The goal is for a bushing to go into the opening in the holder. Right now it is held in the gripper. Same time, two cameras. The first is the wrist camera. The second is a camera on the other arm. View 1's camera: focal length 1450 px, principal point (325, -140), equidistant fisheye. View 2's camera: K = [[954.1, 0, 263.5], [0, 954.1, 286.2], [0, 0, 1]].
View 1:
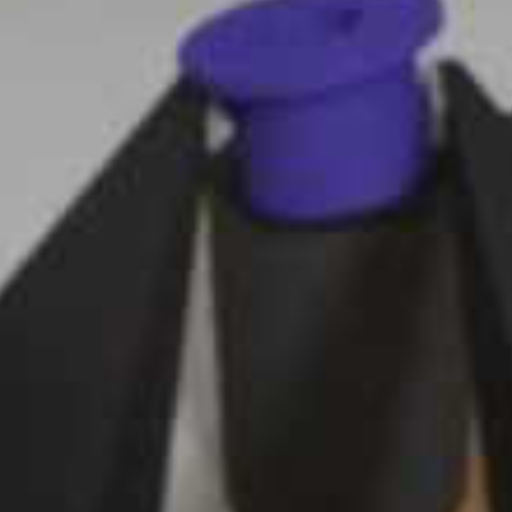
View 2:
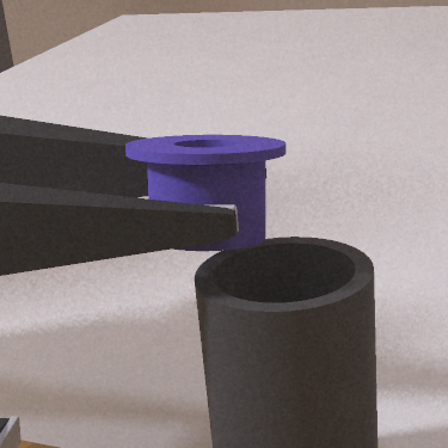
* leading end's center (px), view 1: (340, 170)
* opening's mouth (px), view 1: (341, 165)
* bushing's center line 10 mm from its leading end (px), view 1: (324, 97)
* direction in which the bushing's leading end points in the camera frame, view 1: [0.20, 0.95, 0.22]
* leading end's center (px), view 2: (207, 238)
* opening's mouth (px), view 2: (283, 271)
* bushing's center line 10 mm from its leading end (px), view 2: (207, 190)
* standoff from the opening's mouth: 7 mm
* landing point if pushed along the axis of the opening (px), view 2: (211, 269)
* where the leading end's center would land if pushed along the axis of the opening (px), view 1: (340, 220)
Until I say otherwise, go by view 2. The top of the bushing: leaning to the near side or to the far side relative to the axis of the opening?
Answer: far side
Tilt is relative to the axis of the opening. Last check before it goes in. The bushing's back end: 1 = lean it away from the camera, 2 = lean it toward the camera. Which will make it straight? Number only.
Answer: 2
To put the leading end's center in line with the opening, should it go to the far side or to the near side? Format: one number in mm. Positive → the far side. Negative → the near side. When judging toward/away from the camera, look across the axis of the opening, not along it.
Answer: -4
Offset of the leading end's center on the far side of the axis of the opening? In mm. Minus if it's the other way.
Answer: 4
